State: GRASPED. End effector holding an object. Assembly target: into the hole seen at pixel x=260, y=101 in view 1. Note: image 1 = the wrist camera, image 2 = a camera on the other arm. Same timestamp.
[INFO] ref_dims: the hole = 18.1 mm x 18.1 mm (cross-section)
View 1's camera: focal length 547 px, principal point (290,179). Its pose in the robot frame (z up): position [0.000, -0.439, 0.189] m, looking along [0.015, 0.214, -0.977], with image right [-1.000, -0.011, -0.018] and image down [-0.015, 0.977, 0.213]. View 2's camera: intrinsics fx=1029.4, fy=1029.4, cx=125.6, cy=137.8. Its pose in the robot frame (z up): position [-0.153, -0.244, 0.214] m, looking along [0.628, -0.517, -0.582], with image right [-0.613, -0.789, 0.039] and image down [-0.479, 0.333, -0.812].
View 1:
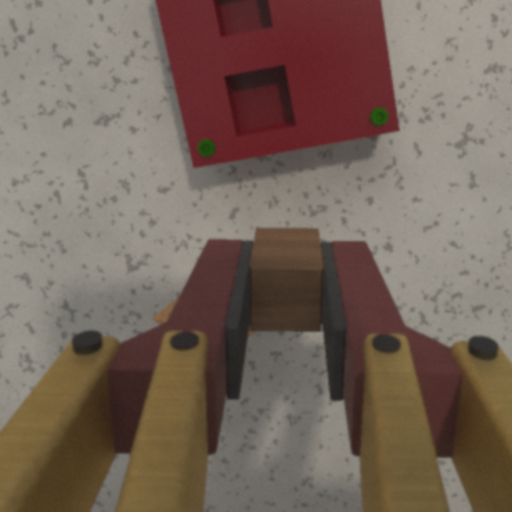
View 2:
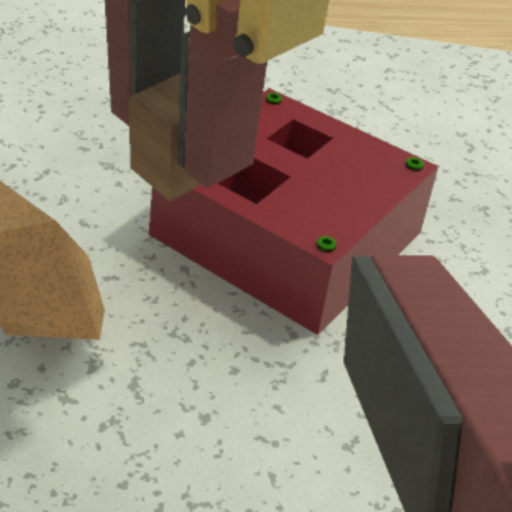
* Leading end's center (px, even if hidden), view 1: (286,255)
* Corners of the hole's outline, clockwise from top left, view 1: (223,76), (284,64), (296,125), (236,136)
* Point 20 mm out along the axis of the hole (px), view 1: (254,106)
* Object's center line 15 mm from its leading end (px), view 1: (286,281)
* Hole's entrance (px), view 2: (249,177)
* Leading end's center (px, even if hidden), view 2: (173,173)
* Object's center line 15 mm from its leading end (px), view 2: (175,127)
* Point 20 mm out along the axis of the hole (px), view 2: (256,122)
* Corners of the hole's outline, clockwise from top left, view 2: (206,177), (242,151), (291,176), (256,204)
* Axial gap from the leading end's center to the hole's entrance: 24 mm
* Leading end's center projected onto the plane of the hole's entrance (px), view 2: (167,243)
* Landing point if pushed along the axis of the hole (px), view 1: (288,228)
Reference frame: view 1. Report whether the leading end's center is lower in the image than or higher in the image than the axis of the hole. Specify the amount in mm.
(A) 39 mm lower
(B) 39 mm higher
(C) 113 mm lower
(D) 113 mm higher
A
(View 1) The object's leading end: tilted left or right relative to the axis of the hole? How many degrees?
Left, 1°
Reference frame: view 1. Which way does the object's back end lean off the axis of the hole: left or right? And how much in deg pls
Right, 1°
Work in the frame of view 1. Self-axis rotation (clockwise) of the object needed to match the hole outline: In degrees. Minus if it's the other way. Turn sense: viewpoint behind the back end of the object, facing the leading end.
-11
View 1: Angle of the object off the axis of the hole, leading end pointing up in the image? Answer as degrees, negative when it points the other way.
4
